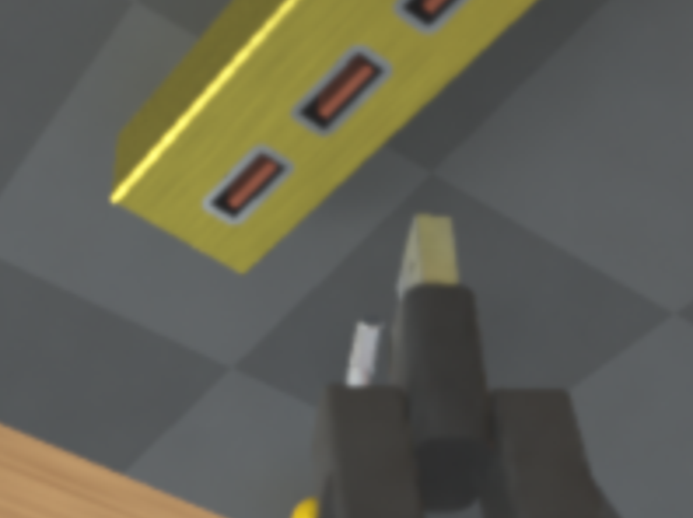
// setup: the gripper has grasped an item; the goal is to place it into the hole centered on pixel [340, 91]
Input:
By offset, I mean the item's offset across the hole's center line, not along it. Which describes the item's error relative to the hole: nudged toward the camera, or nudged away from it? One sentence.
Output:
It's nudged away from the camera.
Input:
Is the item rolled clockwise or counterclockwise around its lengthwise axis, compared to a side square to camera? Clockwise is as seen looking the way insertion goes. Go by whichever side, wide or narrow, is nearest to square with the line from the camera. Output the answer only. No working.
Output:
Clockwise
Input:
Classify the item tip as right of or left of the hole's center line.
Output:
Right
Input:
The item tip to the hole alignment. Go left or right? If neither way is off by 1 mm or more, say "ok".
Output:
Left
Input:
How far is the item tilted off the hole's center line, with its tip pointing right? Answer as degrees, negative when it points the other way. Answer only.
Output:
1
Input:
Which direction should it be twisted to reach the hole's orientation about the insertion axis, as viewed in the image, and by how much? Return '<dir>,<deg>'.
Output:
clockwise,34
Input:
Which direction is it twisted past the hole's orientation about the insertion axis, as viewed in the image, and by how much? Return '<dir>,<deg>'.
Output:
counterclockwise,34
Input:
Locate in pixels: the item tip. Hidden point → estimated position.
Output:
(423, 251)
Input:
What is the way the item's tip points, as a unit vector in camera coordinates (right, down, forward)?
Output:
[0.07, -0.81, 0.59]
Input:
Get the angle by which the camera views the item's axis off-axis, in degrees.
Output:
44 degrees
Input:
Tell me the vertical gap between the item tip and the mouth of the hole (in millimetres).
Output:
31.3 mm
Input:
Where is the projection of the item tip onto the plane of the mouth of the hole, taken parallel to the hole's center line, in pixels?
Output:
(406, 96)
